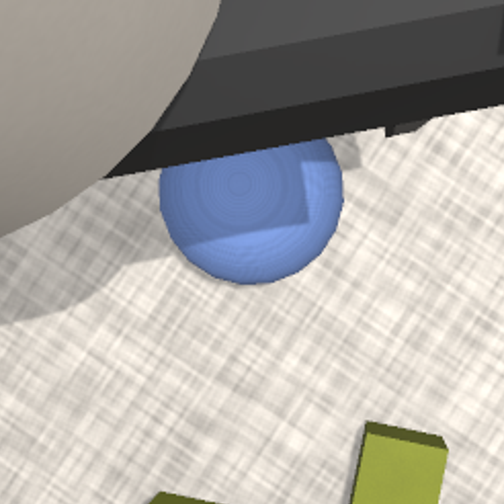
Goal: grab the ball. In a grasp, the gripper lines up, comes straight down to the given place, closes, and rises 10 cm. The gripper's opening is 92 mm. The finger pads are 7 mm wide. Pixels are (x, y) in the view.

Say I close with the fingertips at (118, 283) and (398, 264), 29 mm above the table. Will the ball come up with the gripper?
No.
